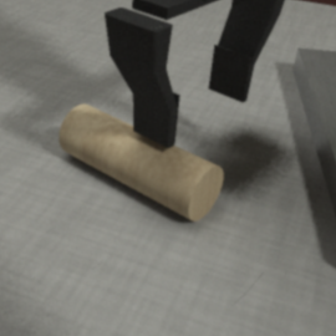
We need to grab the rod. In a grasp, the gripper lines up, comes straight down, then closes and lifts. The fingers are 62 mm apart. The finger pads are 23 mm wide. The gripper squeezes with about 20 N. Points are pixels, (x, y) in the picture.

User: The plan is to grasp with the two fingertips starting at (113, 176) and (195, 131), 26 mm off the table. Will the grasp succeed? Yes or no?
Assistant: No
